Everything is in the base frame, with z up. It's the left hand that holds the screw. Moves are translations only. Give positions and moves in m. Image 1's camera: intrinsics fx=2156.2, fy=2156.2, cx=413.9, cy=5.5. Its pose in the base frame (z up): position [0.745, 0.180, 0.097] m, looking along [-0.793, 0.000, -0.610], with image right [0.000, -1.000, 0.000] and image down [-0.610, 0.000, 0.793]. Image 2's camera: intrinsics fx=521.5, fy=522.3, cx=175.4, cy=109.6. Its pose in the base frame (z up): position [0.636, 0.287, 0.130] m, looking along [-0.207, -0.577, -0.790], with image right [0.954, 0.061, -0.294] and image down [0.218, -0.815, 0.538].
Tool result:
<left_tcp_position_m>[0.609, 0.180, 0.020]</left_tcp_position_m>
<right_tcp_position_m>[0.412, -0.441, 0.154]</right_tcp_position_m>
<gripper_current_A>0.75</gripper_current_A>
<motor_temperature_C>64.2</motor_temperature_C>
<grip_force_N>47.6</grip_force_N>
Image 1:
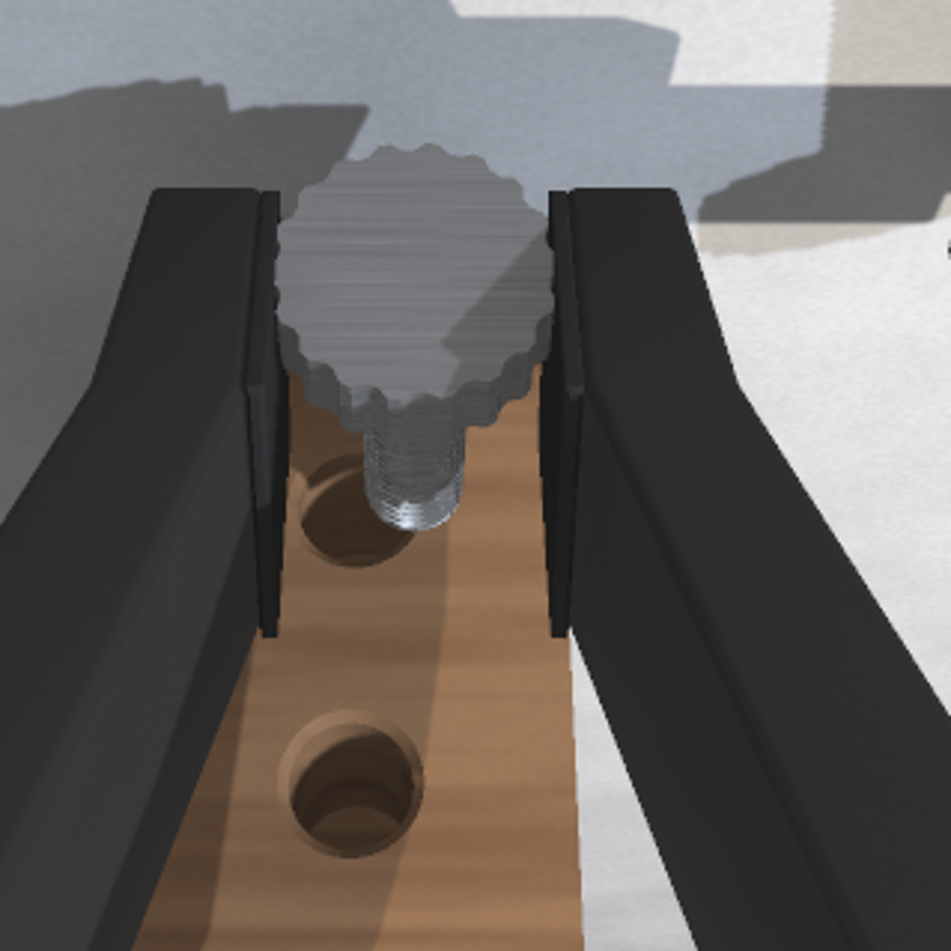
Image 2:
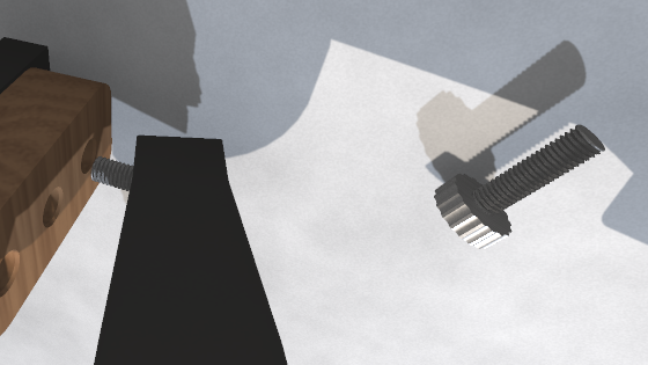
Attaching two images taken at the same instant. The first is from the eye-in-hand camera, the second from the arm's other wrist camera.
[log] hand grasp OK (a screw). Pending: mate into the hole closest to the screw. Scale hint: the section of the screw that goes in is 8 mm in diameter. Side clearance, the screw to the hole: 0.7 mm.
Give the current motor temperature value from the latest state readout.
64.2 C
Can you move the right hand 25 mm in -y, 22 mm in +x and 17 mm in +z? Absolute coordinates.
[0.434, -0.466, 0.171]
